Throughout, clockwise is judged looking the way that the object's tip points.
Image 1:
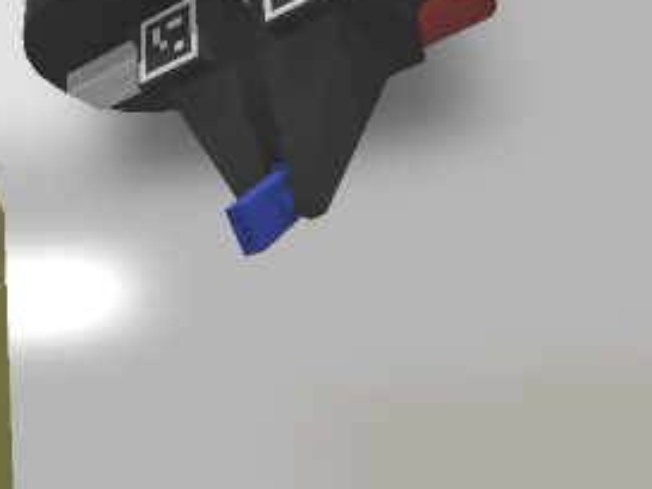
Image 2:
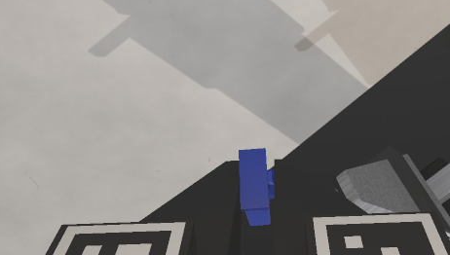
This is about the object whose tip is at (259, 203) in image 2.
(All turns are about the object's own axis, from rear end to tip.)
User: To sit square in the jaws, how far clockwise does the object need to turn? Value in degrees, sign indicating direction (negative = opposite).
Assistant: 2
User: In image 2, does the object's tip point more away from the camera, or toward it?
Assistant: Away
